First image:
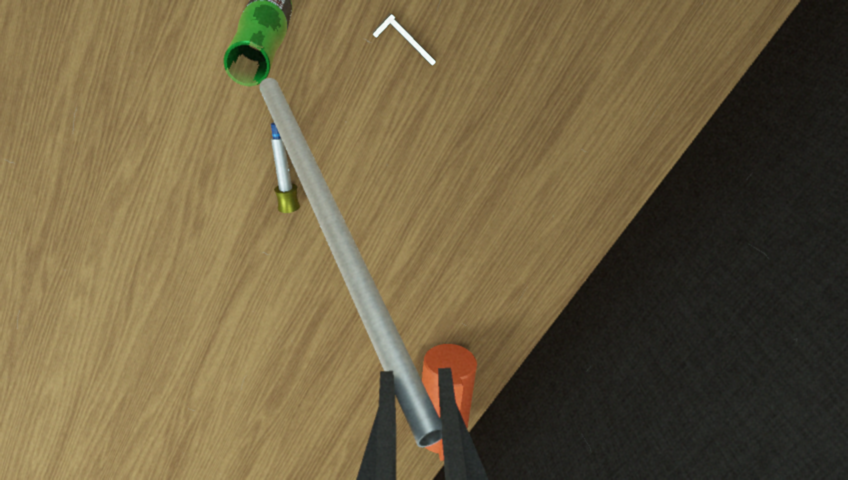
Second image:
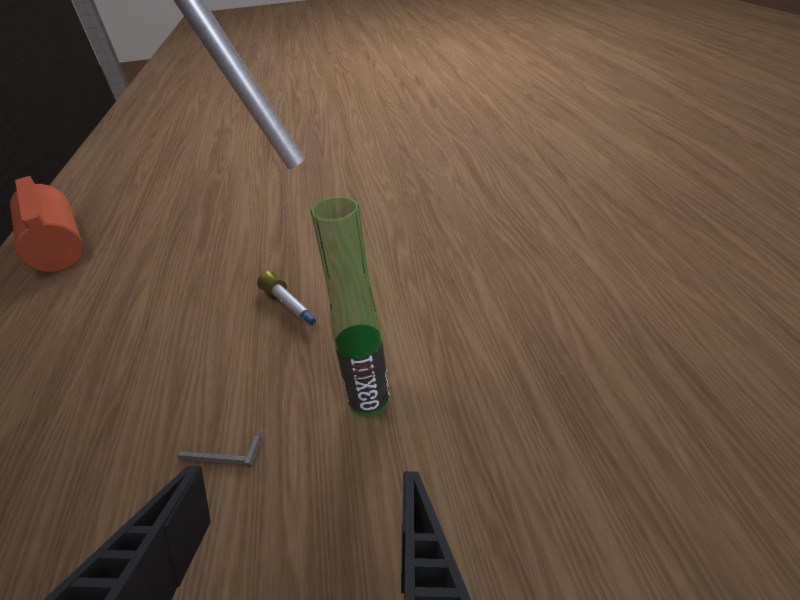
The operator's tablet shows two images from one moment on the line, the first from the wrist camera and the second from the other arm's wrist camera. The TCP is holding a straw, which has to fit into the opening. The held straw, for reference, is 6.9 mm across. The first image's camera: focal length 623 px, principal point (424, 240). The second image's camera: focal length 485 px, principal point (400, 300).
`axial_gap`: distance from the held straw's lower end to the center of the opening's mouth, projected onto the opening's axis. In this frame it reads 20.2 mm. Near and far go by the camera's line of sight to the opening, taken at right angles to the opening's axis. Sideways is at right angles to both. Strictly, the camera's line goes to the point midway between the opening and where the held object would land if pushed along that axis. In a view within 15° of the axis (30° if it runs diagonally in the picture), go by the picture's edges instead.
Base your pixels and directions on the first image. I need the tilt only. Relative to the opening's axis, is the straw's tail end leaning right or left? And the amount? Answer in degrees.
right, 21°
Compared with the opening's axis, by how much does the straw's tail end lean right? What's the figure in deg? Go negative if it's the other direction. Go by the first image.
21
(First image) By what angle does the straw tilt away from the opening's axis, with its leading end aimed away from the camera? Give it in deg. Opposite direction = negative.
-6
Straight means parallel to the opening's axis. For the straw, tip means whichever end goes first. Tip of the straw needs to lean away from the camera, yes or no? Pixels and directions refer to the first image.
Yes
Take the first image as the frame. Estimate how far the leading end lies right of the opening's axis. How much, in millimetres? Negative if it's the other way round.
10
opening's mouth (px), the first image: (246, 64)
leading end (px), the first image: (269, 86)
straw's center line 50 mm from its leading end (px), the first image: (307, 169)
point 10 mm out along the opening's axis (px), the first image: (243, 71)
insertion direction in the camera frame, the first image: [-0.12, -0.52, 0.85]
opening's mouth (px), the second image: (334, 208)
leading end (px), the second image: (296, 162)
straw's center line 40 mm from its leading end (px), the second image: (217, 43)
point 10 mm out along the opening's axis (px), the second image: (330, 183)
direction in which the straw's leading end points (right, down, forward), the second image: [0.44, 0.69, 0.58]
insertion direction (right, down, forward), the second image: [0.07, 0.75, 0.65]
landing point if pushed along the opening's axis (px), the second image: (307, 215)
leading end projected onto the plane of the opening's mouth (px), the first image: (273, 70)
